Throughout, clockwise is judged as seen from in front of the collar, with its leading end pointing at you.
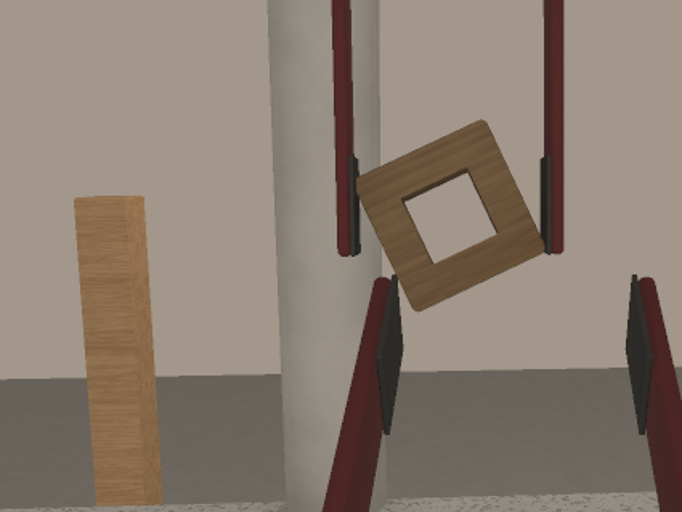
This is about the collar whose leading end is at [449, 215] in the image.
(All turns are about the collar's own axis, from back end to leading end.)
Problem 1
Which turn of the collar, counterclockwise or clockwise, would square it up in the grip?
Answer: Clockwise
